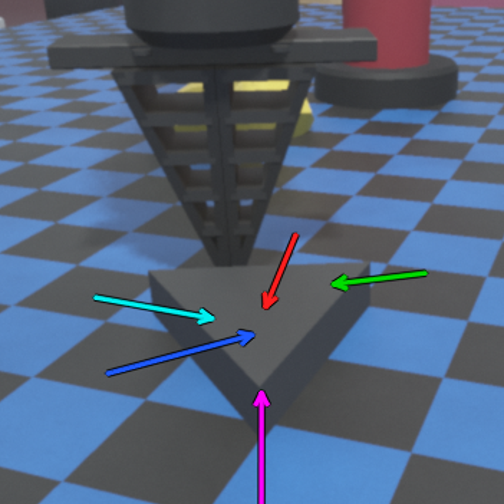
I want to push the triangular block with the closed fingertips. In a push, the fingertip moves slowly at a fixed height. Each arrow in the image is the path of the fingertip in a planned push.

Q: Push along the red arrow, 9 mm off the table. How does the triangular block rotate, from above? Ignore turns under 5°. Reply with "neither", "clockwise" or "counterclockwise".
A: neither
